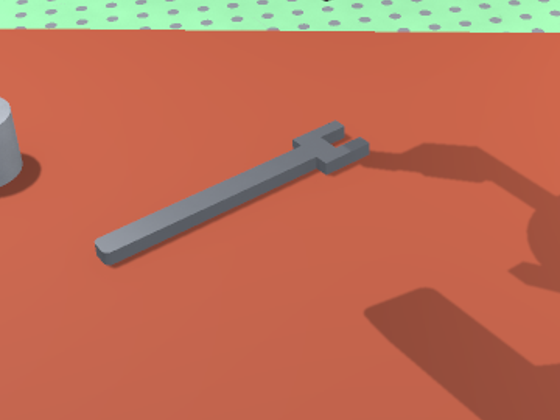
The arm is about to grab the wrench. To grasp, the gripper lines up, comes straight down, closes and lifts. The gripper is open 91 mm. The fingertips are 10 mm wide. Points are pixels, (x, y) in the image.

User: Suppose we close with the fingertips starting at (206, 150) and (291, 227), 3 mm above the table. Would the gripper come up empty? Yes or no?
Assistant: No
